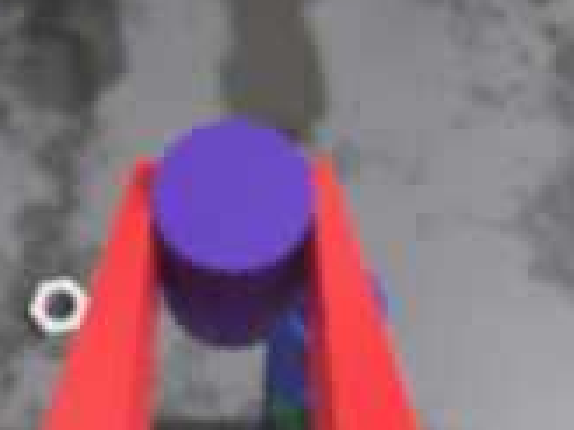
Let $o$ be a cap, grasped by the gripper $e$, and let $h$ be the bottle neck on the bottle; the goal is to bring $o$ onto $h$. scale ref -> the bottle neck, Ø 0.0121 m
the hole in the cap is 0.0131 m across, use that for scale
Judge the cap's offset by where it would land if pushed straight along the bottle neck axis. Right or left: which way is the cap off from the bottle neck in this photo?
It's off to the left.

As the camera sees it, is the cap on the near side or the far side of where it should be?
the far side
